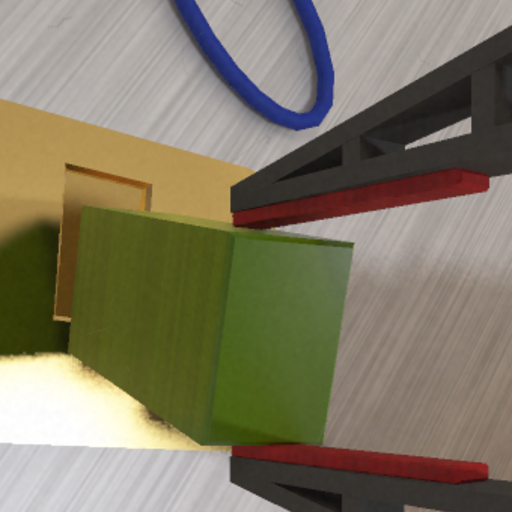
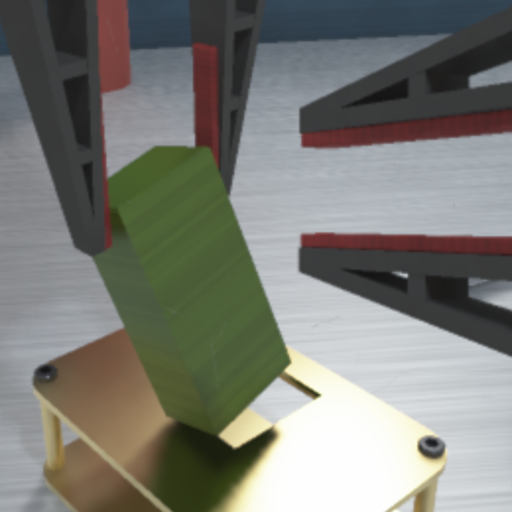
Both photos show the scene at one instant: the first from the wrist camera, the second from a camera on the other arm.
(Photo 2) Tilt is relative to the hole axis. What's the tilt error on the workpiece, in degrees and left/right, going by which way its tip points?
19.0° right

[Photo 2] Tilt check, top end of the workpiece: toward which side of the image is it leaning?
Left

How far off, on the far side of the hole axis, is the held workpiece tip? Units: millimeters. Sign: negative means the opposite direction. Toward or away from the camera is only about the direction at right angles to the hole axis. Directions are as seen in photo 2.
-4.8

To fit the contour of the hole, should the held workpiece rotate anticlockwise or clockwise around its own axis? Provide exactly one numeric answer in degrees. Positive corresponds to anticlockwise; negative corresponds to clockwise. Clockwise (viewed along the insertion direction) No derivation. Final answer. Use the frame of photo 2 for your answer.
-4.7

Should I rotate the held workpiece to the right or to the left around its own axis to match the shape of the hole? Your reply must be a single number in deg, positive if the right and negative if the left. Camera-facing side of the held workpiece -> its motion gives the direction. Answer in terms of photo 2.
-4.7

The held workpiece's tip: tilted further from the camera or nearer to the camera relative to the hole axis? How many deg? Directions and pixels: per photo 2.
Nearer, 0.4°

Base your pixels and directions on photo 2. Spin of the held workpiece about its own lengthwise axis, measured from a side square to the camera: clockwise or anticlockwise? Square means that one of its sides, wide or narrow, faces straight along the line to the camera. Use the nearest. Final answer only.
Anticlockwise
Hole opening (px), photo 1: [104, 249]
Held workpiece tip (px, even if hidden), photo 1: [119, 282]
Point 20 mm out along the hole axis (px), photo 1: [165, 238]
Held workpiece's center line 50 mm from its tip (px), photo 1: [237, 328]
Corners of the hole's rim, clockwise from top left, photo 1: [68, 168], [148, 187], [139, 326], [57, 315]
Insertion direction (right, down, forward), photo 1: [-0.56, 0.00, 0.83]
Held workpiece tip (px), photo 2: [230, 391]
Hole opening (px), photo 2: [251, 400]
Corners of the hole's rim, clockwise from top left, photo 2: [182, 405], [265, 361], [318, 395], [235, 444]
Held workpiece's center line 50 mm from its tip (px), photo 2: [158, 221]
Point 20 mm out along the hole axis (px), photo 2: [251, 335]
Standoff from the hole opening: 6.3 mm
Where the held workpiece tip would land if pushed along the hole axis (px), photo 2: [230, 411]
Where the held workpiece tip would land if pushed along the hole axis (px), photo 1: [101, 284]

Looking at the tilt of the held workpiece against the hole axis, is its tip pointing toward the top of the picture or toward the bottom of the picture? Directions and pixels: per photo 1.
Up

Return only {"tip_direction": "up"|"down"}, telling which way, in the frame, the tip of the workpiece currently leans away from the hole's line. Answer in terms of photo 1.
{"tip_direction": "up"}
